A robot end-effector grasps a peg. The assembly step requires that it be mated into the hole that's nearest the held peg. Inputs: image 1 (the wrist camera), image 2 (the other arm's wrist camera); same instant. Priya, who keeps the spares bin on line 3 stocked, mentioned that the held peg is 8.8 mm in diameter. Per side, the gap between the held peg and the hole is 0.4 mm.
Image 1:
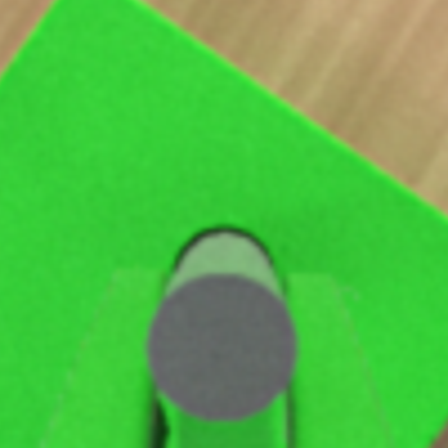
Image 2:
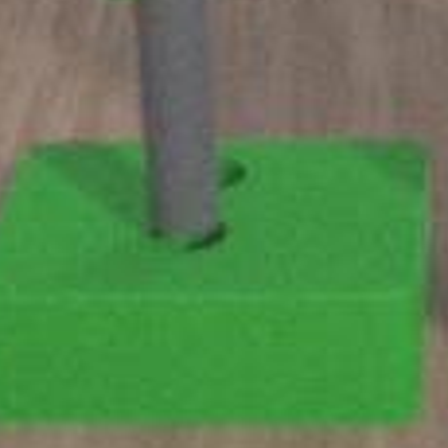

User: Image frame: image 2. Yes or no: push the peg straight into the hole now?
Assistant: Yes. It's lined up and straight, so guide it straight in.
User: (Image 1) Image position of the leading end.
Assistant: (225, 280)
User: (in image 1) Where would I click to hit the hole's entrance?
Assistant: (223, 277)
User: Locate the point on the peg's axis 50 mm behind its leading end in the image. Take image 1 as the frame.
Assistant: (223, 326)
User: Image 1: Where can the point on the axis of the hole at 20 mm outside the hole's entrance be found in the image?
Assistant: (223, 291)
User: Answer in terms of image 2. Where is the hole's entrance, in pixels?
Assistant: (188, 234)
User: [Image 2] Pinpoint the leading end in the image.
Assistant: (185, 219)
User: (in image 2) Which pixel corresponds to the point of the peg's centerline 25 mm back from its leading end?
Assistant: (172, 25)
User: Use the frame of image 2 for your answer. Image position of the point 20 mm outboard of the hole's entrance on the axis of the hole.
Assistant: (177, 80)
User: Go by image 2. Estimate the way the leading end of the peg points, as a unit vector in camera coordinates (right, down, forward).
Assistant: [0.05, 0.92, 0.39]
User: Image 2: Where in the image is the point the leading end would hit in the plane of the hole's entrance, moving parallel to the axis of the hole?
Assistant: (186, 233)
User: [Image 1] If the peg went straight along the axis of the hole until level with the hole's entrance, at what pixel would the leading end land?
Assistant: (225, 279)
